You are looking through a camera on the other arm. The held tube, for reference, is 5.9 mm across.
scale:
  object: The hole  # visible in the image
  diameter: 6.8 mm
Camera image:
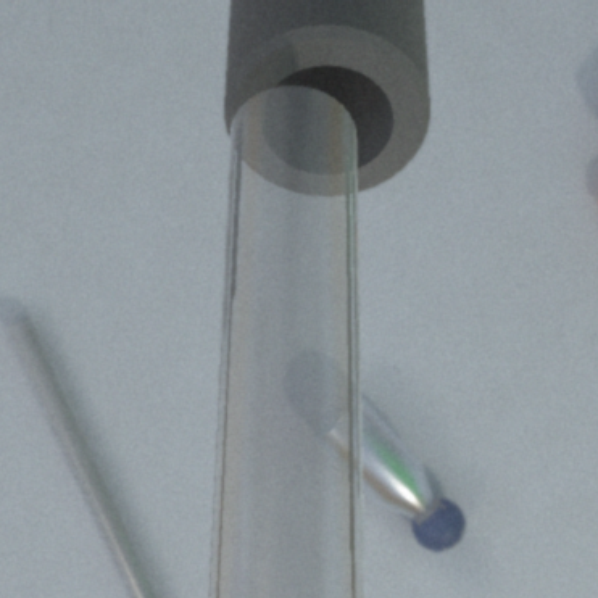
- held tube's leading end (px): [293, 138]
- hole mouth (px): [327, 123]
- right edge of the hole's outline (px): [393, 124]
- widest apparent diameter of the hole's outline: 133 px
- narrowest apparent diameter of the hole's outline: 109 px
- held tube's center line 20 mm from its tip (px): [287, 507]
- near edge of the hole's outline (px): [328, 65]
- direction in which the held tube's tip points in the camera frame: [0.00, -0.90, 0.44]
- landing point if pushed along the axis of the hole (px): [294, 77]
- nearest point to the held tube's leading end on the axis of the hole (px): [327, 183]
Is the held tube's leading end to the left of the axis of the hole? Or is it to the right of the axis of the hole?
left
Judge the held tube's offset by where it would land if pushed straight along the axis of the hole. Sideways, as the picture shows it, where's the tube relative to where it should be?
Too far left
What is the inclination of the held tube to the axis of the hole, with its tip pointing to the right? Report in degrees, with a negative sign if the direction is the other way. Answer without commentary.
0
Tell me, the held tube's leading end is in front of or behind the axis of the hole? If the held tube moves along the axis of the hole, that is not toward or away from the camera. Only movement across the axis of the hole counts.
in front
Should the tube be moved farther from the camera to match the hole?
Yes
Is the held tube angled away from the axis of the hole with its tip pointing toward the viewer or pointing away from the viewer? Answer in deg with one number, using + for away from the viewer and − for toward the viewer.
-1
